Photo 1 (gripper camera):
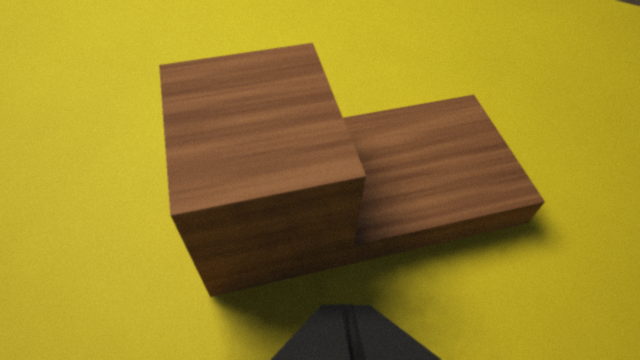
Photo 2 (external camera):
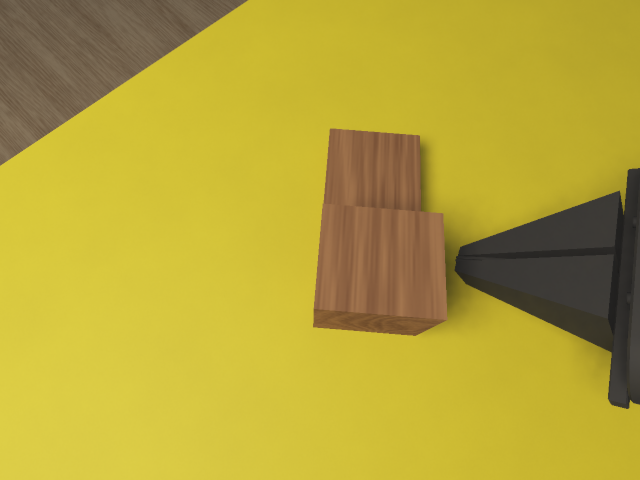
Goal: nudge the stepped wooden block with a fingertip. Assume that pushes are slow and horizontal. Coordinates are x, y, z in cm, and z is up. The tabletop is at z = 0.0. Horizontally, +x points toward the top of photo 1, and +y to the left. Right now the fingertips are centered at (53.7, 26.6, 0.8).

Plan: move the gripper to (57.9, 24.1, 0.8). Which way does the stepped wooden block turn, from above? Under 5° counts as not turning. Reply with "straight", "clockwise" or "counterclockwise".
counterclockwise
